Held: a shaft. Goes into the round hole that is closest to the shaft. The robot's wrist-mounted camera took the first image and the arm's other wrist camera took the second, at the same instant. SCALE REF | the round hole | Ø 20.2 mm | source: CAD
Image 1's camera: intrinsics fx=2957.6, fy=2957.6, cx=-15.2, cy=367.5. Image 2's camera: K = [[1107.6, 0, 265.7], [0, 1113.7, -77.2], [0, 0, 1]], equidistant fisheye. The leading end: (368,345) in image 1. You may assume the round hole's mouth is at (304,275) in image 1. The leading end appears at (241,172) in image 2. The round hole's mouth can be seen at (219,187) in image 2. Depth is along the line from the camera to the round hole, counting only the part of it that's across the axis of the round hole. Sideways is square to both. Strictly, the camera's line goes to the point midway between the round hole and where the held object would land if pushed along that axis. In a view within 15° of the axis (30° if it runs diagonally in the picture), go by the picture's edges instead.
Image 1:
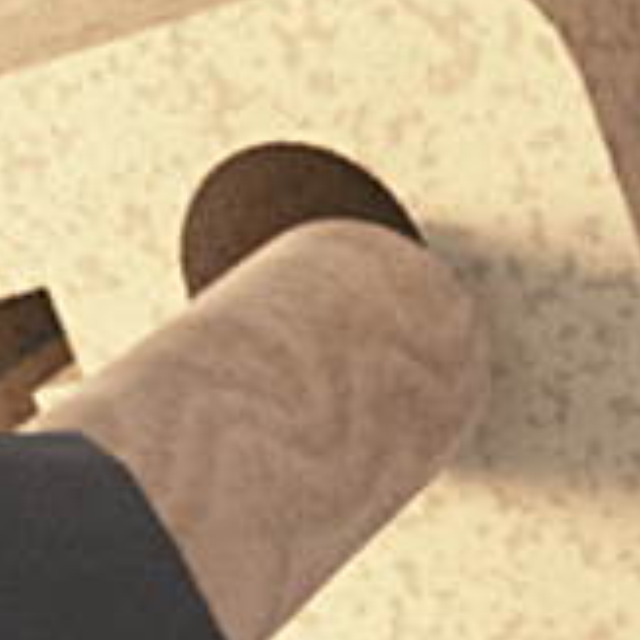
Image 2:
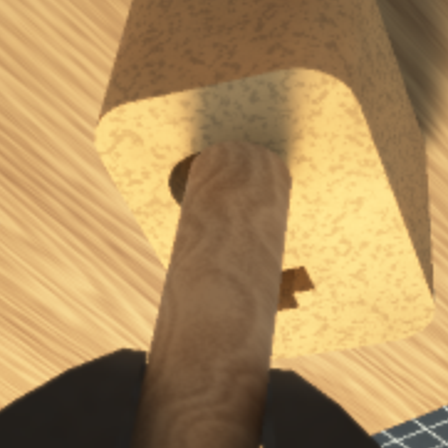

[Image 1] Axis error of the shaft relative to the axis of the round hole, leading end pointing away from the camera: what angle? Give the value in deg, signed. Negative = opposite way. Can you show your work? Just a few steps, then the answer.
If it were straight, the shaft would be seen about 34° from end-on
It's seen about 32° from end-on
Its rear end leans 34 - 32 = 2° nearer to the camera, so its leading end points further from the camera
Final answer: 2
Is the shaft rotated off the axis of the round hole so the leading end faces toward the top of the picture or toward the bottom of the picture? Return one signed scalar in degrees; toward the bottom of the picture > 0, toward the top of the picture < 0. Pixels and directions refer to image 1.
0
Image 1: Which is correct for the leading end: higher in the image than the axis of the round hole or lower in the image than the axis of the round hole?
lower
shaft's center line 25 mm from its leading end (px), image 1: (210,480)
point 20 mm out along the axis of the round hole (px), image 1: (168,382)
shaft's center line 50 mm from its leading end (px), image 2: (206,380)
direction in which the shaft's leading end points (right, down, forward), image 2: [0.10, -0.50, 0.86]
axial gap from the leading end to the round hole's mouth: 0.5 mm
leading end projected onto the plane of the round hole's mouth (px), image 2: (241,171)
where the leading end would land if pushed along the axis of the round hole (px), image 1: (371,342)
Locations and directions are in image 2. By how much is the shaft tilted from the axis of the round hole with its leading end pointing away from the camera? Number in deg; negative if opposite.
1
